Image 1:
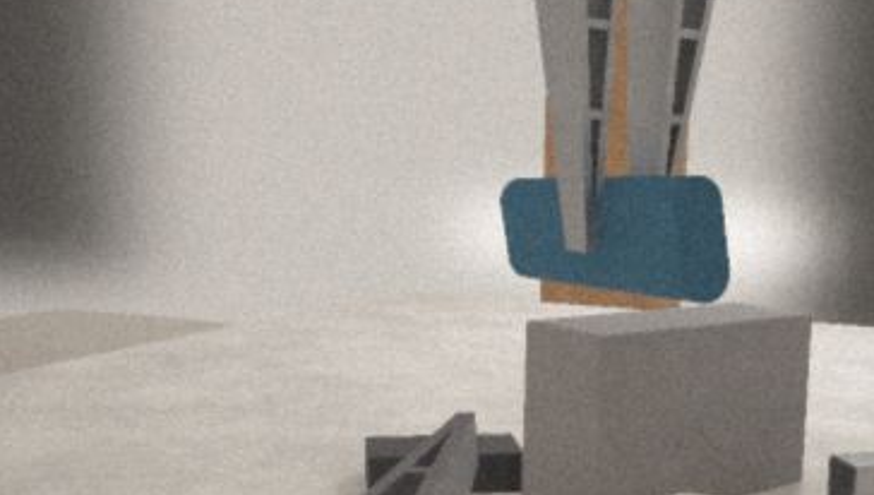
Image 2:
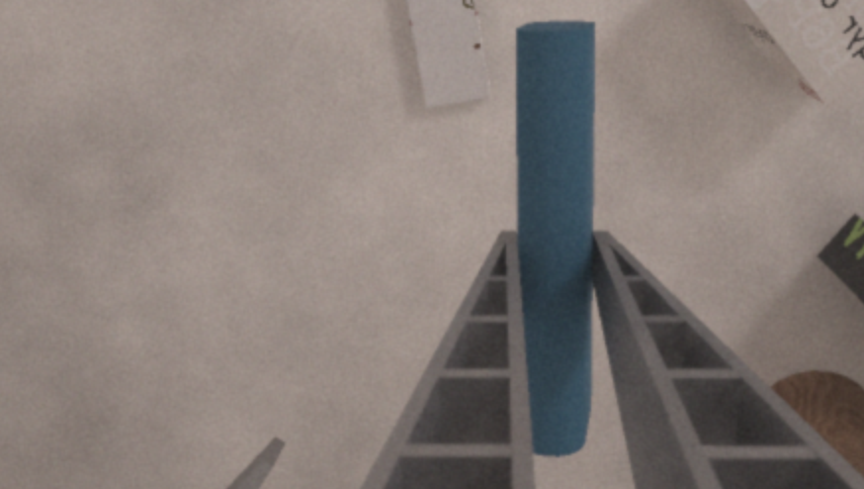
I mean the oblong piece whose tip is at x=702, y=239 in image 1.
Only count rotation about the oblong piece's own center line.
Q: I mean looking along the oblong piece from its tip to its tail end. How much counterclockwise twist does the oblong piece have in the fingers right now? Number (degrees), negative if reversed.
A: 10
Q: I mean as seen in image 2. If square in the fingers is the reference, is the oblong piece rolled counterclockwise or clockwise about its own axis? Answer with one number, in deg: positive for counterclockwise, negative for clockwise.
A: -10
